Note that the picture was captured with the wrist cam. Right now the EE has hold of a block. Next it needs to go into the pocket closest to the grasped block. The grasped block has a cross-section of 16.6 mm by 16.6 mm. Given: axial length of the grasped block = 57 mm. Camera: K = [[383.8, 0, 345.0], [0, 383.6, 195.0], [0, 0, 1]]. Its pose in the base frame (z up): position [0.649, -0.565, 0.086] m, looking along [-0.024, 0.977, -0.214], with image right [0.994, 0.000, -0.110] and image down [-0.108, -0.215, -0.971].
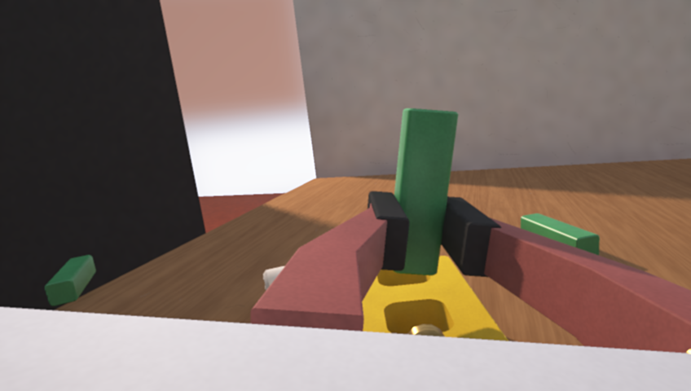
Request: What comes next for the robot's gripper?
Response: Tilt the block's top 10° left, pivoting on its tip. Shift the block 0.43 cm toward the camera. Then slide it straight in.

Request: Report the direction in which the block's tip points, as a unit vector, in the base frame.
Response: [-0.18, -0.01, -0.98]

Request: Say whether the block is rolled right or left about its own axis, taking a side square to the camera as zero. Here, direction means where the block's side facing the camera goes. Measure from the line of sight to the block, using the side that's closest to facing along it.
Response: right

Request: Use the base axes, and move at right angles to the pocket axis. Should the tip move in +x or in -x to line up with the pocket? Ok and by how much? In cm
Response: 0.01 cm +x

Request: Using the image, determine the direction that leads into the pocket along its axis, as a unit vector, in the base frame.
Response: [0.00, 0.00, -1.00]

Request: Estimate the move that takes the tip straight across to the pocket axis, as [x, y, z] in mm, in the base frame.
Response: [0.1, -4.3, 0.0]
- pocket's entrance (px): (417, 316)
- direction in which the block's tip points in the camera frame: [-0.07, 0.97, 0.21]
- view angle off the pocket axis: 60°
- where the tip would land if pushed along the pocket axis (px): (414, 310)
